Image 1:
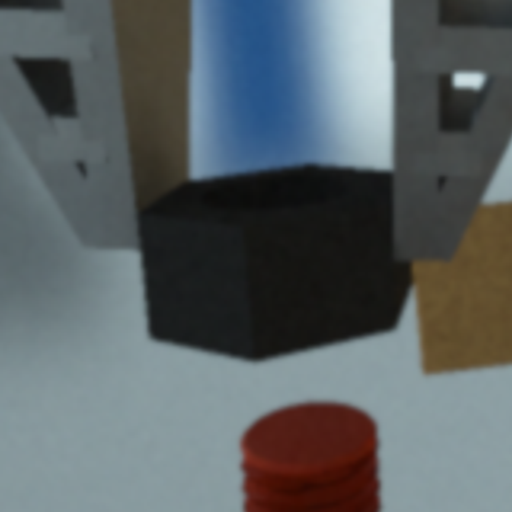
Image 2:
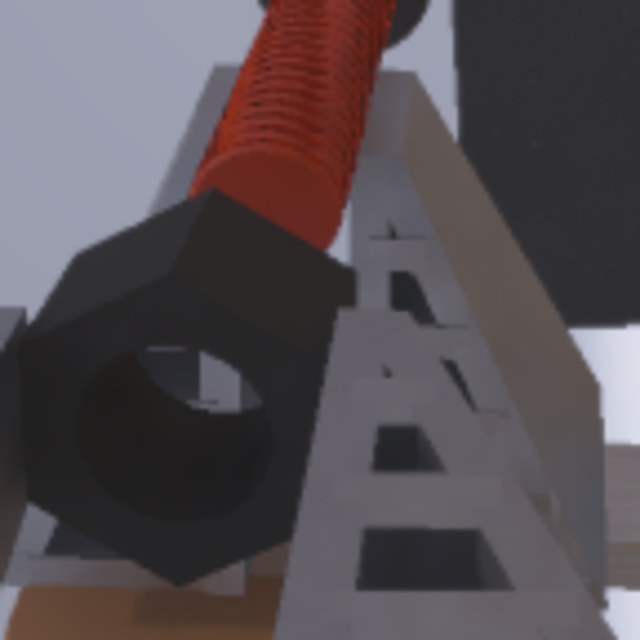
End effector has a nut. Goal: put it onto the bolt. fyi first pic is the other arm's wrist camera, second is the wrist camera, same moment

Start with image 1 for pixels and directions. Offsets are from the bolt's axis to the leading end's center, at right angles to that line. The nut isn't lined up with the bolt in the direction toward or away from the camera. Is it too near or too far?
Too near
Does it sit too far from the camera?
No.
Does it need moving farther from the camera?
Yes.
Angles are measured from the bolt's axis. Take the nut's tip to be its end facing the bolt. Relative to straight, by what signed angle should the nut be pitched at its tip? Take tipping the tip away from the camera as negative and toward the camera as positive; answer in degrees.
-3.3°
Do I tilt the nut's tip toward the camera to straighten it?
No.
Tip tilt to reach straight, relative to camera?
3.3° away from the camera.
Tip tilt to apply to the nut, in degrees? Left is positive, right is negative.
+1.7°
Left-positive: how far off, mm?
1.2 mm
